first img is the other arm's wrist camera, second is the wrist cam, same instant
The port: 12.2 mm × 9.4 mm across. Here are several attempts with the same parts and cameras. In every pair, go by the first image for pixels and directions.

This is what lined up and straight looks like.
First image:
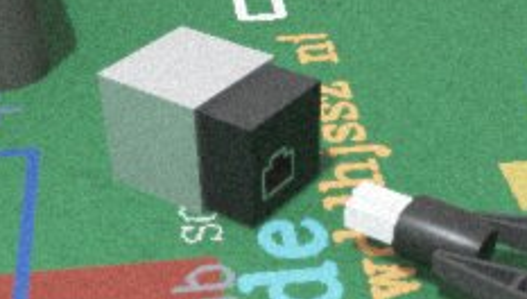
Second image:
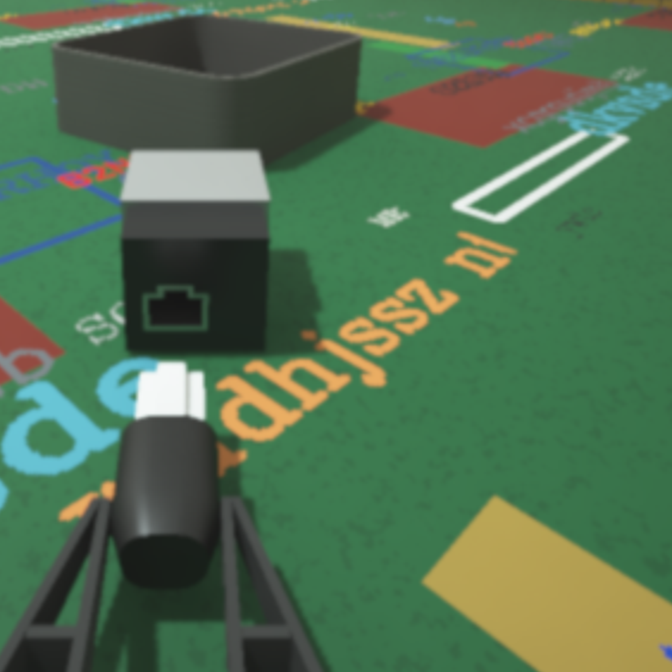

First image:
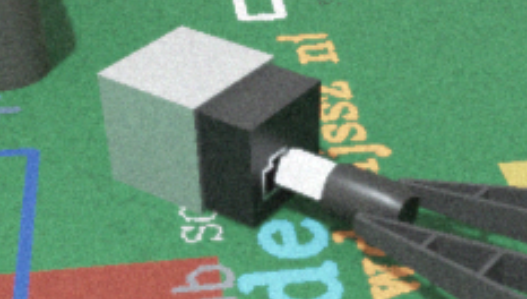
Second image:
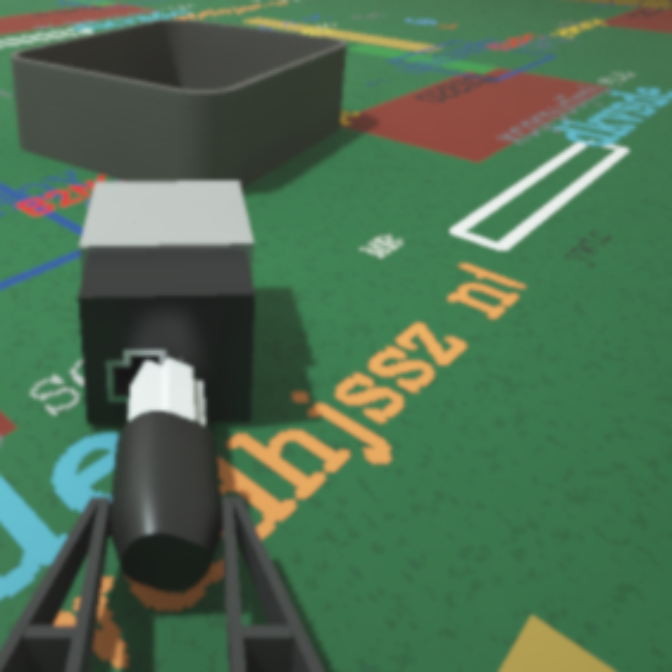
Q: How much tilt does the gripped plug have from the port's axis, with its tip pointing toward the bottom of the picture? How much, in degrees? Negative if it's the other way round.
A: -1
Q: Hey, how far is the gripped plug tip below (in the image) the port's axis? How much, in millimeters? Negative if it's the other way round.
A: -2
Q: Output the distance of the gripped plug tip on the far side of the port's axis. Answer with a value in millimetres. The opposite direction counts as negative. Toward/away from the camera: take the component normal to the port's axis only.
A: +3
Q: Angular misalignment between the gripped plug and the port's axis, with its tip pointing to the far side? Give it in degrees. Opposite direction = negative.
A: -1
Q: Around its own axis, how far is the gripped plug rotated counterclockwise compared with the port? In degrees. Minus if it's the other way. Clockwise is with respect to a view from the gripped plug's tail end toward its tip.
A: -27
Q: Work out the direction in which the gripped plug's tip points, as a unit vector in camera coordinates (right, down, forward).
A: [-0.83, -0.41, 0.38]
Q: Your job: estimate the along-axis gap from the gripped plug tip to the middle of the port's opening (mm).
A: 1

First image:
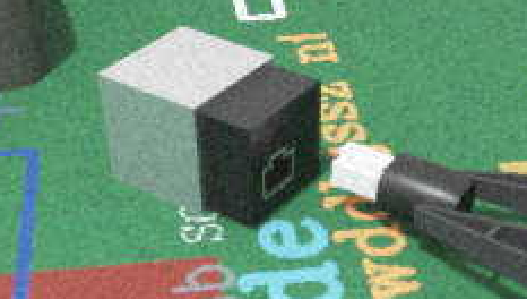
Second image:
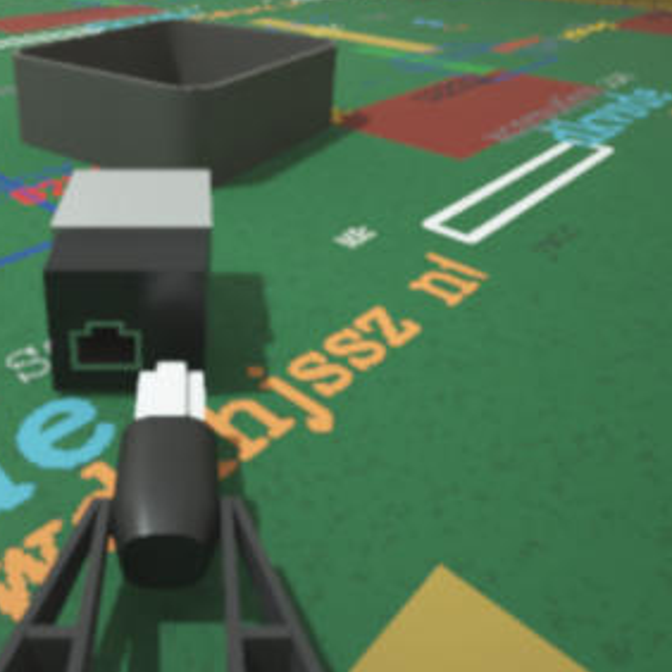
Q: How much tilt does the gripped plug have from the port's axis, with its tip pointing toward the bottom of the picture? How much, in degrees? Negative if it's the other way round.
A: 0
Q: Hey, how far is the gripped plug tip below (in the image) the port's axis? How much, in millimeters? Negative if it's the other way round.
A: -9
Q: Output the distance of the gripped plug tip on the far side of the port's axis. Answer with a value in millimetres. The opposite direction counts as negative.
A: +11
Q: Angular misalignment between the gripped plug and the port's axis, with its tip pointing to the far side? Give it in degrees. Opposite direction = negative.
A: 0
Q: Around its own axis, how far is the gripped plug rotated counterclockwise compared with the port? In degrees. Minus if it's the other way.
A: 0
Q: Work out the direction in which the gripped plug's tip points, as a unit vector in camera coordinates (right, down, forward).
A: [-0.83, -0.39, 0.39]
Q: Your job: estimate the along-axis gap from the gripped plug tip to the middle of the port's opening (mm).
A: 12

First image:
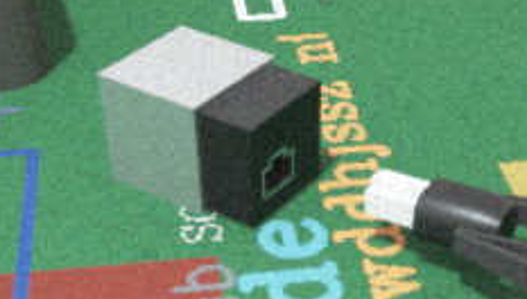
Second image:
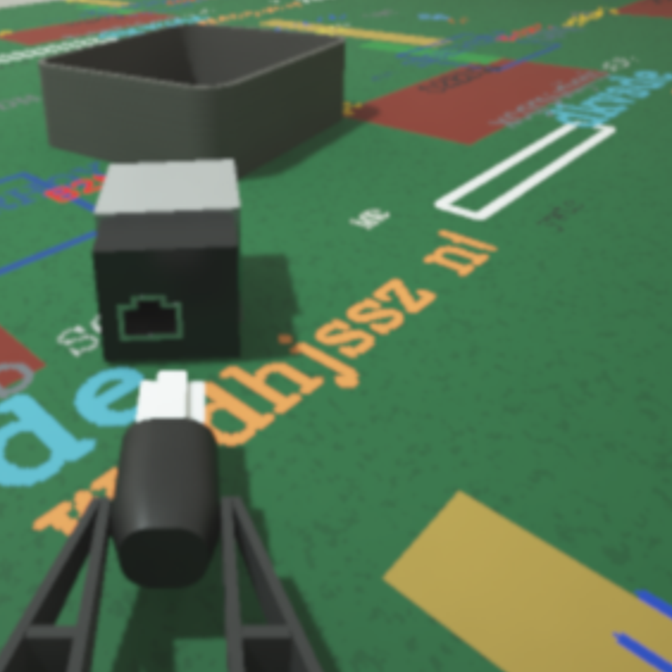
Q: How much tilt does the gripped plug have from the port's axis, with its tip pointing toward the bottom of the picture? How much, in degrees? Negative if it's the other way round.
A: +3
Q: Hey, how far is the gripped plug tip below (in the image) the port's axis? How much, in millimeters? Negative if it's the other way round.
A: -5
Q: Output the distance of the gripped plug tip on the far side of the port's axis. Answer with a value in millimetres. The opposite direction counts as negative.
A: +4
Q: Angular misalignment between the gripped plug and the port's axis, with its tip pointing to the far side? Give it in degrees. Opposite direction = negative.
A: +3
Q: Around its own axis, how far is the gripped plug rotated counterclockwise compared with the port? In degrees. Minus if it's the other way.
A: -3
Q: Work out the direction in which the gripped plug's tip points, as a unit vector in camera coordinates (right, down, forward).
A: [-0.83, -0.34, 0.44]
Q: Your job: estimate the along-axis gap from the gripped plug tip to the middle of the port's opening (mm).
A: 27

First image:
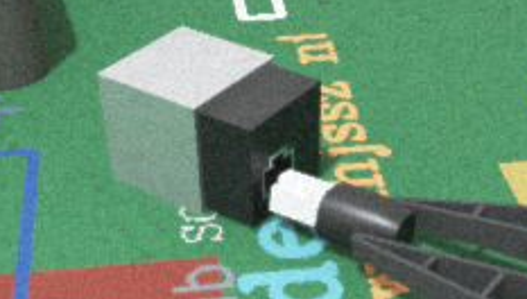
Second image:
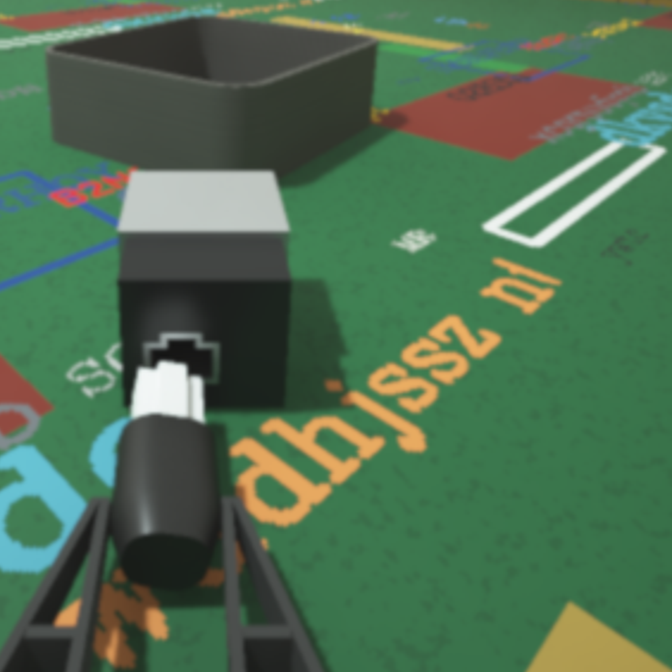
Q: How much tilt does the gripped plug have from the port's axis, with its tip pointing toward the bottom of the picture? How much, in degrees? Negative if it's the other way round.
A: +1
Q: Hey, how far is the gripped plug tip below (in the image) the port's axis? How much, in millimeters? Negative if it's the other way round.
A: +4
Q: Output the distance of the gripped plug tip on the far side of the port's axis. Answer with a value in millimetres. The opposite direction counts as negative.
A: 0
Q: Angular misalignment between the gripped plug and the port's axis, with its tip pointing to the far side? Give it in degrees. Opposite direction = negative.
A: -1
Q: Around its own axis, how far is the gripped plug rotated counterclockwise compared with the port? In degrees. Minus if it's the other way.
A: -12
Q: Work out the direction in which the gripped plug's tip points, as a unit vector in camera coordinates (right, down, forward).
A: [-0.85, -0.37, 0.37]
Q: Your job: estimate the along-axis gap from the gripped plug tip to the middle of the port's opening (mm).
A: 3
